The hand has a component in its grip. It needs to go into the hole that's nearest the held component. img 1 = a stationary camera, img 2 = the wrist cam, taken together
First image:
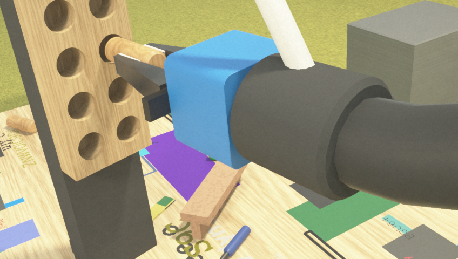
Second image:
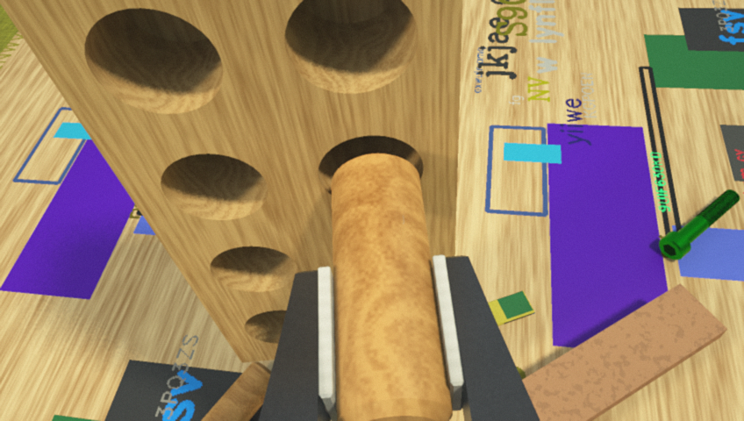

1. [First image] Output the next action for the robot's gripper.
It's lined up and straight, so push it straight in.
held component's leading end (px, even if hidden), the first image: (114, 49)
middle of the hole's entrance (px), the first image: (112, 49)
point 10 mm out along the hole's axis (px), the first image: (119, 51)
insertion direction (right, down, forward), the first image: [-0.68, -0.30, 0.67]
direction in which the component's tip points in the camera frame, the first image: [-0.68, -0.30, 0.67]
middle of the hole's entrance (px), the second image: (370, 172)
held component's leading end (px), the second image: (375, 176)
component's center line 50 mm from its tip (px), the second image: (393, 404)
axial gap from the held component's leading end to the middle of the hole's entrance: 1 mm
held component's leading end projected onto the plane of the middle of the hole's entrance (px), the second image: (374, 171)
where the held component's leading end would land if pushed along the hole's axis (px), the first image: (113, 48)
